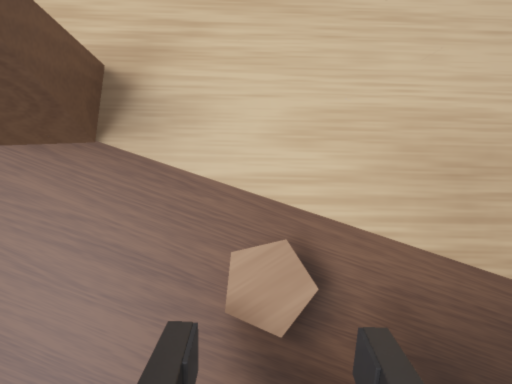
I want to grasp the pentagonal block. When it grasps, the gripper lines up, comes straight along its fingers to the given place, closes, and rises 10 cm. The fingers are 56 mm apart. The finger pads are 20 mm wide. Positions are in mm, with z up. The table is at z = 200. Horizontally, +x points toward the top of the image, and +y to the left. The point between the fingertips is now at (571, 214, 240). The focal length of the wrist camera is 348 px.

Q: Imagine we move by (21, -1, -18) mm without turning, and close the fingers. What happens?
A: It slips out of the fingers as they lift.
